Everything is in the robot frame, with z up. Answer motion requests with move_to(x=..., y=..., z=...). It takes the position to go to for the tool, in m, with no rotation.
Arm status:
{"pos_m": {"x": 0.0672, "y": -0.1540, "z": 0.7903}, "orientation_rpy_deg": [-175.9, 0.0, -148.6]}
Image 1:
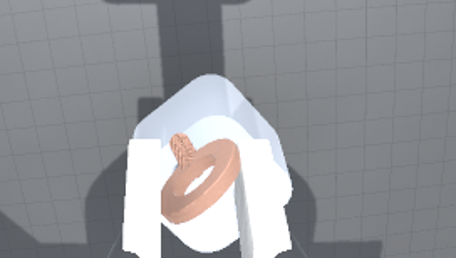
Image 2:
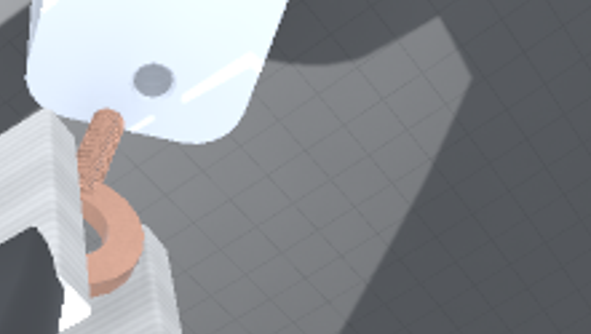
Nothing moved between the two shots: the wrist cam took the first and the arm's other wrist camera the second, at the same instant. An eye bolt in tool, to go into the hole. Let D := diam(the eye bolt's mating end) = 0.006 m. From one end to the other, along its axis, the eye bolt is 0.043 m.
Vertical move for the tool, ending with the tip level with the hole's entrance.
move_to(x=0.0672, y=-0.1540, z=0.7895)

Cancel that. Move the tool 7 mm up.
move_to(x=0.0672, y=-0.1540, z=0.7973)
